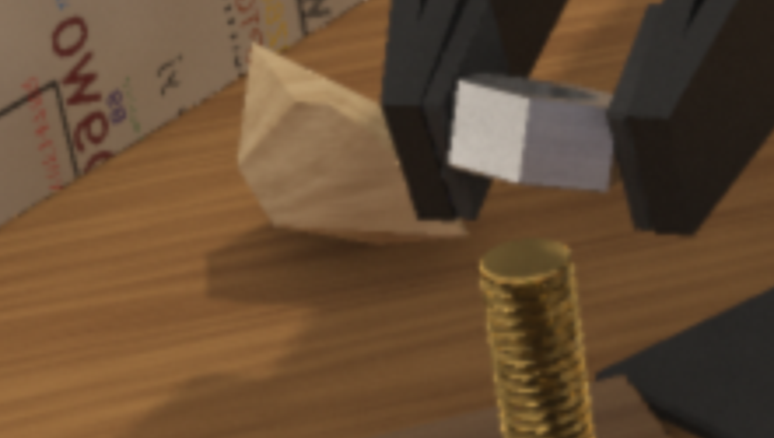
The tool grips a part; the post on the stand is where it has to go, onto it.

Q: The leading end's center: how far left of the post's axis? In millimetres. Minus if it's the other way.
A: -2.3
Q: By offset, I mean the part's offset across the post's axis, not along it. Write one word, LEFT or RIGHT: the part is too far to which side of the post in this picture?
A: RIGHT
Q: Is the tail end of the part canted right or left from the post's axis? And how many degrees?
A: 14 degrees right
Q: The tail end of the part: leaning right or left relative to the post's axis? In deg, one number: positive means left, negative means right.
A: -14
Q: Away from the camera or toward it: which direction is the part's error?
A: Toward the camera.
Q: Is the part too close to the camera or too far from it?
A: Too close
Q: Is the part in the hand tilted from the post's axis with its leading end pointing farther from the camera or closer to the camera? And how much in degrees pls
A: 16 degrees closer
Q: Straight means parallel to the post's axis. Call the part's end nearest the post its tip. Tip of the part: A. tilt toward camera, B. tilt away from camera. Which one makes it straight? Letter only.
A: B
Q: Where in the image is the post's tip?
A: [525, 258]
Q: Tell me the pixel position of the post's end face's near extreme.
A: [527, 278]
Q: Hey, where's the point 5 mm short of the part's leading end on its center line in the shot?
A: [543, 125]
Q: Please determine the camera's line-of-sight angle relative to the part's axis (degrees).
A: 82
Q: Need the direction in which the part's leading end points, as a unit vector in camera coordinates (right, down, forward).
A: [-0.16, 0.95, 0.28]
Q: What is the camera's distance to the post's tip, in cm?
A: 28.5 cm
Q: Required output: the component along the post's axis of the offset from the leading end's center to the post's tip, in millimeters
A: 10.1
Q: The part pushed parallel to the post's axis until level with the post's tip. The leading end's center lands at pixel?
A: [548, 263]
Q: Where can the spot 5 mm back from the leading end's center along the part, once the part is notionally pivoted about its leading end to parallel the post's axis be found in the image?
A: [531, 128]
